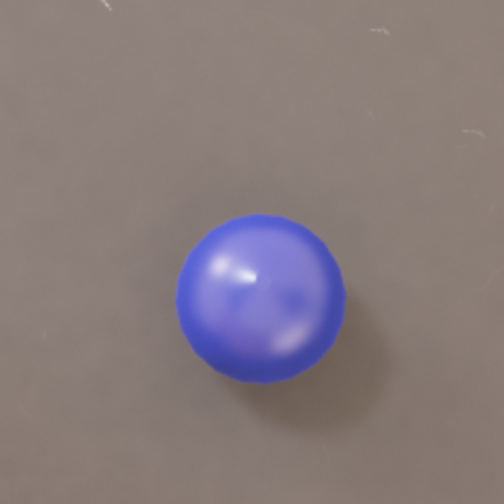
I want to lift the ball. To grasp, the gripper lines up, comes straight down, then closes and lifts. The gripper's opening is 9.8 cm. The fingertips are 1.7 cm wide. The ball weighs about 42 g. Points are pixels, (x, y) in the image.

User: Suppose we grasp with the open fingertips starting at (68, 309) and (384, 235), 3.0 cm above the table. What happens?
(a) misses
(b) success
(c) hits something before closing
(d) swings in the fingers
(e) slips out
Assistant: b
